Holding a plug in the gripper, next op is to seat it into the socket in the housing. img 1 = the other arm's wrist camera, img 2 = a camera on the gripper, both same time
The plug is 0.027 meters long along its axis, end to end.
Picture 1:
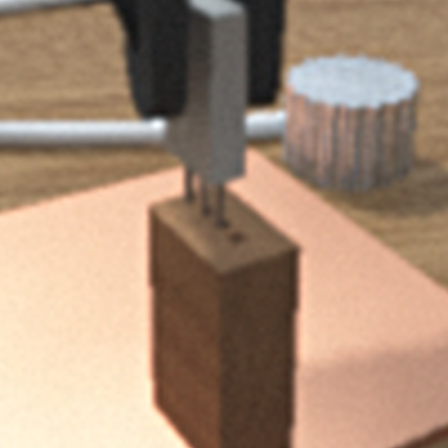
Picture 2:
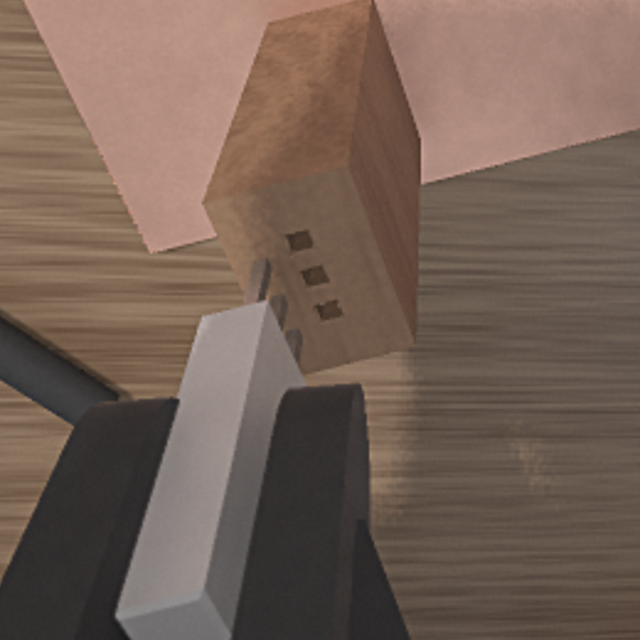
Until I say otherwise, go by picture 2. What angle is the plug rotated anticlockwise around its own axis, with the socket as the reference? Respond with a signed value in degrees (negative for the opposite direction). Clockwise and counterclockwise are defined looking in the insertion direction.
0
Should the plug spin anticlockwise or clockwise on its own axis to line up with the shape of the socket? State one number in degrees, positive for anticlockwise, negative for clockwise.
0
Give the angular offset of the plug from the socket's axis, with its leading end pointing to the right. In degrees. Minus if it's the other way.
0
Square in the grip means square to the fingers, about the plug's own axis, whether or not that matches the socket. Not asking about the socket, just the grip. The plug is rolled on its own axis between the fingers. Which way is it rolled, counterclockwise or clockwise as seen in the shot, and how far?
Counterclockwise, 13°
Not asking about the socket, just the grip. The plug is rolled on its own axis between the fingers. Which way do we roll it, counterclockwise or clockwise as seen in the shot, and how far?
Clockwise, 13°
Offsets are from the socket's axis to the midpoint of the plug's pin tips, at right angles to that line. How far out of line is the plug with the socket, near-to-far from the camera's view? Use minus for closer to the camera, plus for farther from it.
+0.8 mm
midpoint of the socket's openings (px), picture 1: (221, 224)
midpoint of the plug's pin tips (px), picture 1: (203, 214)
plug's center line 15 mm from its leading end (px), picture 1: (203, 98)
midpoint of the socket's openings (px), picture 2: (314, 278)
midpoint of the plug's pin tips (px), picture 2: (279, 300)
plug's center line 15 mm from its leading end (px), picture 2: (243, 471)
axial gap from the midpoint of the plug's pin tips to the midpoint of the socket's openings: 1.9 mm
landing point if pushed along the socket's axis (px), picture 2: (282, 283)
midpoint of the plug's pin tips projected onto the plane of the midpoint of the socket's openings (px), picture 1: (203, 228)
